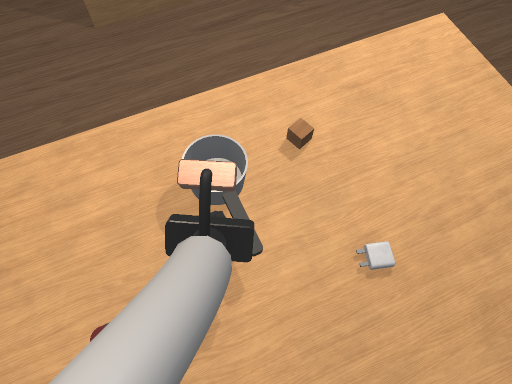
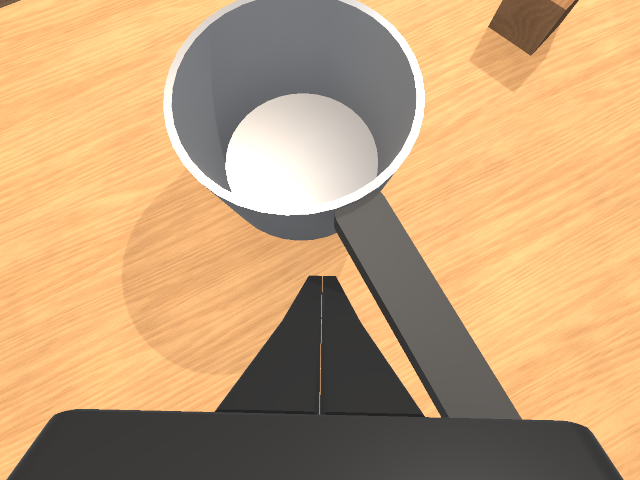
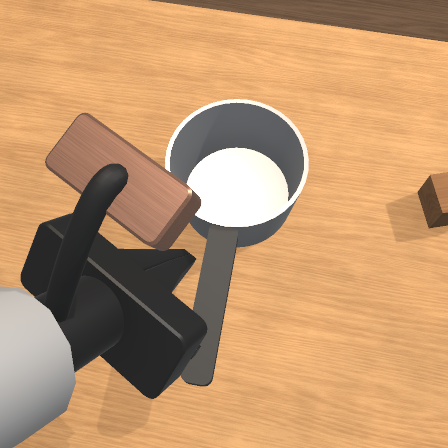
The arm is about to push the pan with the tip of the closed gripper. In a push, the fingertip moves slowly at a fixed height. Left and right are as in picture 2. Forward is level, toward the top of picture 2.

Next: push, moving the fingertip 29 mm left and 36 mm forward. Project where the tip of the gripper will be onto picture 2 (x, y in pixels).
(263, 207)

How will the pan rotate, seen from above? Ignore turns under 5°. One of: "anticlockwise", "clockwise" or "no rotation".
clockwise

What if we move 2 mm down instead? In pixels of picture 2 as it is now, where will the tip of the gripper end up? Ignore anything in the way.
(322, 281)

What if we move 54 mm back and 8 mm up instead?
(322, 410)

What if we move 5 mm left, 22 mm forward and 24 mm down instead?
(313, 246)
